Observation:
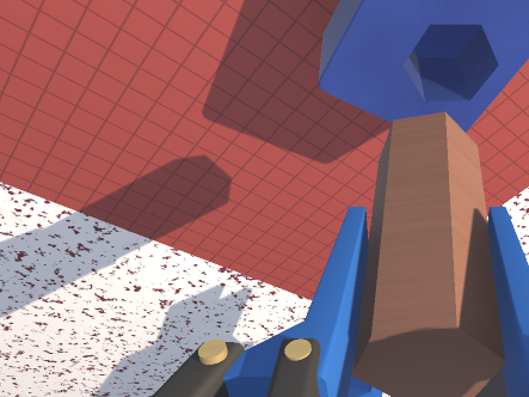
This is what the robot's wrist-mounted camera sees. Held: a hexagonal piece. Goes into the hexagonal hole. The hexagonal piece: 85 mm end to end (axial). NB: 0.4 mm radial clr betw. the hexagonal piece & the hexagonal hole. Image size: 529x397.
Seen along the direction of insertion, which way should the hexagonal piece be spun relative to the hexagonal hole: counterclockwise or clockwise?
It should be spun clockwise.
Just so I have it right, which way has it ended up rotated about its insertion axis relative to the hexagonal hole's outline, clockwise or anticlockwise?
Anticlockwise
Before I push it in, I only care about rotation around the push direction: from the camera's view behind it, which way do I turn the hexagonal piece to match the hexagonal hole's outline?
Clockwise
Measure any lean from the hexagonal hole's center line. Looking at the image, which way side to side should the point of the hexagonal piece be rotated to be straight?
Left
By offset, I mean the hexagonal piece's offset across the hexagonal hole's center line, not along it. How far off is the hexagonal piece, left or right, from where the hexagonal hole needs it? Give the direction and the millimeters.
15.8 mm left
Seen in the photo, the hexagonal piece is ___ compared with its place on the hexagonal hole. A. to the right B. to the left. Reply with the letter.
B
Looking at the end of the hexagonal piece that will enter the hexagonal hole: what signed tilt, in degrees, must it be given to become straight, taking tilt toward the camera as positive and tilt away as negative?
5°
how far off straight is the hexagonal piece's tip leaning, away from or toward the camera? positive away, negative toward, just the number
+5°
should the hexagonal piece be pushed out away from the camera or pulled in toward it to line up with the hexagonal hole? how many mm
pulled in toward the camera, 14.2 mm
